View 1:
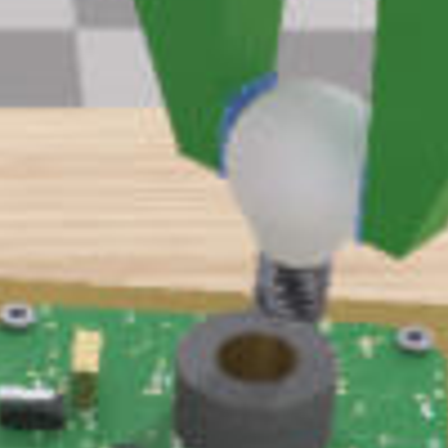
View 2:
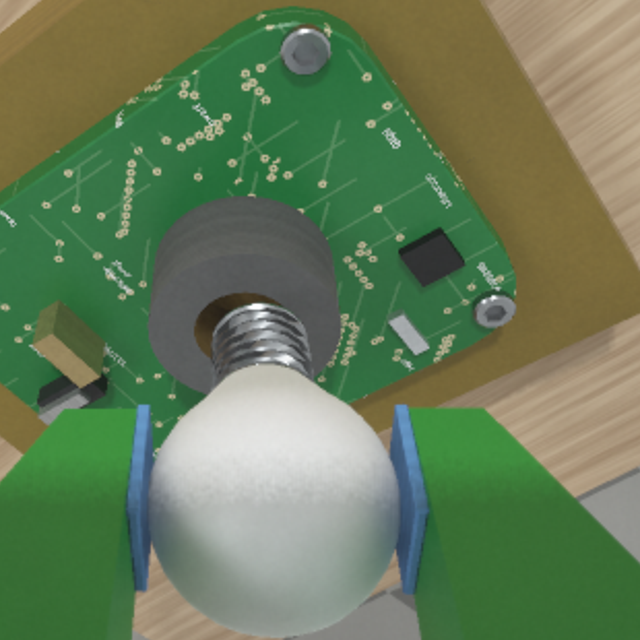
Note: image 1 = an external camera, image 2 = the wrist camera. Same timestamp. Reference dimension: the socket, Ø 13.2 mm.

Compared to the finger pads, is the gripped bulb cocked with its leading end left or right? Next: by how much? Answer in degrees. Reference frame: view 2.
1.6° left

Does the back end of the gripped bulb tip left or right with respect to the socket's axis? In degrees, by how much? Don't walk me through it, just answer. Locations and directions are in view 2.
1.7° right

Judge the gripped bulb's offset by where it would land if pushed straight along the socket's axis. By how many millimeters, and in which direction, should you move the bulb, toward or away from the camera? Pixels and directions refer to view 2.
5.2 mm away from the camera

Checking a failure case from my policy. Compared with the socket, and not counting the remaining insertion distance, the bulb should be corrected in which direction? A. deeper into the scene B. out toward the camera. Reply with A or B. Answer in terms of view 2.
A

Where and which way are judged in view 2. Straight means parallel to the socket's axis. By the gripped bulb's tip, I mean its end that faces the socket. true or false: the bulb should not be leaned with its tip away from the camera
true

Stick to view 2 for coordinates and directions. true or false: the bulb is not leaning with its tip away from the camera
false

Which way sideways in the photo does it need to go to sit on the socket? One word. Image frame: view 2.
left

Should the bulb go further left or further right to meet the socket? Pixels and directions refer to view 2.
left
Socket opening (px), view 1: (257, 357)
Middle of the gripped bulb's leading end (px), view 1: (289, 308)
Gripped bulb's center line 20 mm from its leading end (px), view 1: (303, 201)
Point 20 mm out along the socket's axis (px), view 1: (263, 253)
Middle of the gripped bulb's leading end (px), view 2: (259, 339)
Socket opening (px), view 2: (244, 331)
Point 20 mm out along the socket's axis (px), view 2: (245, 444)
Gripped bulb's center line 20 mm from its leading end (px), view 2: (268, 456)
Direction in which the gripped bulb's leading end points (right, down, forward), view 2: [0.01, -0.60, 0.80]
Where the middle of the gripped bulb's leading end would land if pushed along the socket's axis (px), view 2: (258, 300)
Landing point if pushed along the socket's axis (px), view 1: (286, 347)

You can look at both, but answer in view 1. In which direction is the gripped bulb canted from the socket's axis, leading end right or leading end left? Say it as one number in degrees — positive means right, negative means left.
-3.1

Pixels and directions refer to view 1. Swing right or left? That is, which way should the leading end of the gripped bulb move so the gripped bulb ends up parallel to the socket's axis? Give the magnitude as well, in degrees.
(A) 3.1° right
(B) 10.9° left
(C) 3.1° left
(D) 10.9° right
A
